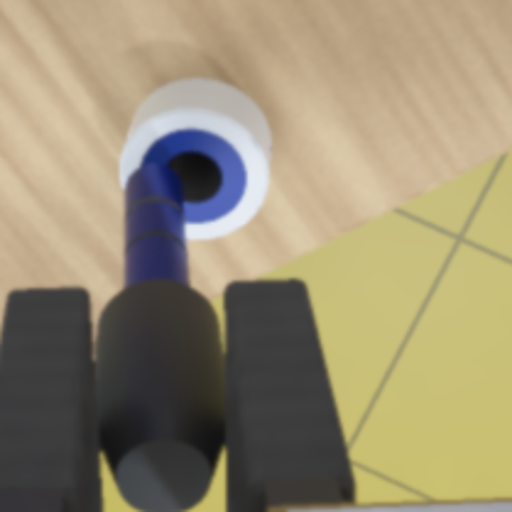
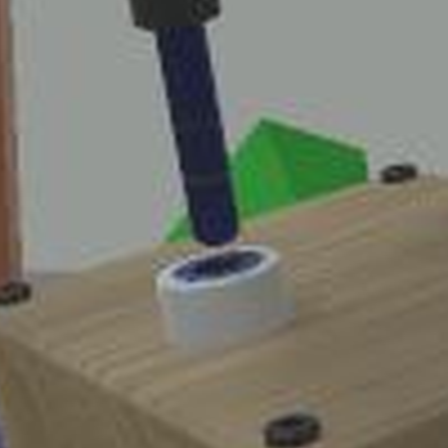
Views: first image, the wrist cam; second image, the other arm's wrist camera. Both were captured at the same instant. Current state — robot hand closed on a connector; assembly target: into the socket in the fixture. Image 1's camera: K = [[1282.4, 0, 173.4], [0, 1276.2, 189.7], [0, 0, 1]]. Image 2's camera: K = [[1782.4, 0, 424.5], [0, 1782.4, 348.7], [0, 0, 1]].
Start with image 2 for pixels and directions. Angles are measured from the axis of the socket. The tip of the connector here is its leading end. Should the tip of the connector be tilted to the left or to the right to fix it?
The tip should be tilted to the right.

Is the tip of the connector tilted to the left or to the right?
The tip is tilted to the left.

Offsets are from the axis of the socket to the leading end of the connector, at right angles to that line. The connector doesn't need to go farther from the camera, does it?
No, it doesn't.

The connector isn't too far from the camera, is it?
Yes, it is.

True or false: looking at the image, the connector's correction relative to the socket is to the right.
False

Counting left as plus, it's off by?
-0.7 mm

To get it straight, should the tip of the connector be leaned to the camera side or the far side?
Lean it 8° to the camera side.

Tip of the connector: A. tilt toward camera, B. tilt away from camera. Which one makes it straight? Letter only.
A
